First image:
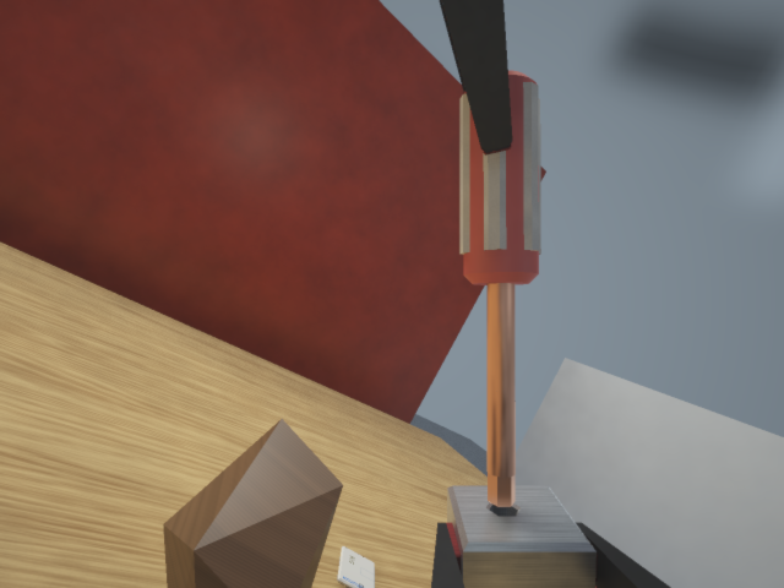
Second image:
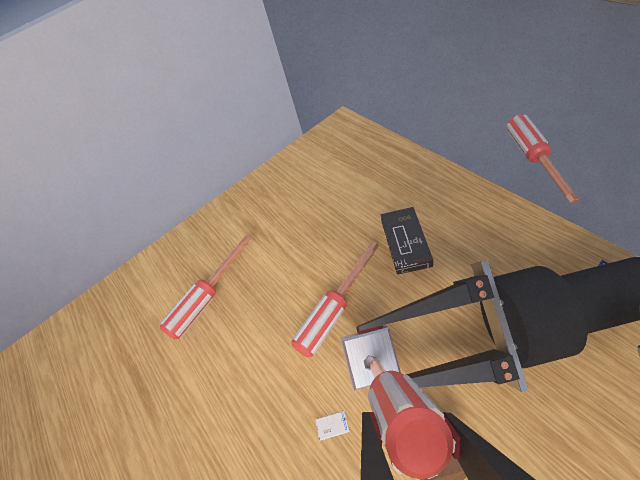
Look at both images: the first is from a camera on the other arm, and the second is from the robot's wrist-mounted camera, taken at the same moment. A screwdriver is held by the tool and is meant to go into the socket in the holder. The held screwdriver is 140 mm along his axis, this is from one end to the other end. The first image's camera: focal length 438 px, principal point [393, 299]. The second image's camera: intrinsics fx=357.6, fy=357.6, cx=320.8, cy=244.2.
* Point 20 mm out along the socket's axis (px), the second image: [376, 368]
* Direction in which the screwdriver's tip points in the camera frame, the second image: [0.03, 0.12, 0.99]
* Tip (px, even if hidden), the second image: [375, 364]
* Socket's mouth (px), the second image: [370, 363]

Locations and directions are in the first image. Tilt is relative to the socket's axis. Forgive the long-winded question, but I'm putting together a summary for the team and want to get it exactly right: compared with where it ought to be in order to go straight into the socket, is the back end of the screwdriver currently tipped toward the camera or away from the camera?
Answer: Away

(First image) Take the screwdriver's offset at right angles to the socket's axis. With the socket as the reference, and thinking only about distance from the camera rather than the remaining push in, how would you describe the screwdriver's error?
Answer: Closer to the camera than the target
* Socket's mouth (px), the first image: [503, 507]
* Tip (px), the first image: [501, 502]
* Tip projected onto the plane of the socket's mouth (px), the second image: [374, 363]
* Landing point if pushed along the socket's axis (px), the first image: [501, 511]
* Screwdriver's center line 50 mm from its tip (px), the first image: [500, 351]
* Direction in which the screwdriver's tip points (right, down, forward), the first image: [0.00, 1.00, -0.02]
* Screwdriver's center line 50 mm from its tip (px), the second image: [384, 382]
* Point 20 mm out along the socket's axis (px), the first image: [504, 449]

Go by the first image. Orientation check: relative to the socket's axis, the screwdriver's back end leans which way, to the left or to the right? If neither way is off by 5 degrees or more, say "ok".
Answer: ok

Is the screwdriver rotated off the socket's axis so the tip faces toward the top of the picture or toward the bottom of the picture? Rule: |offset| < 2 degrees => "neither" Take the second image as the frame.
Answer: neither
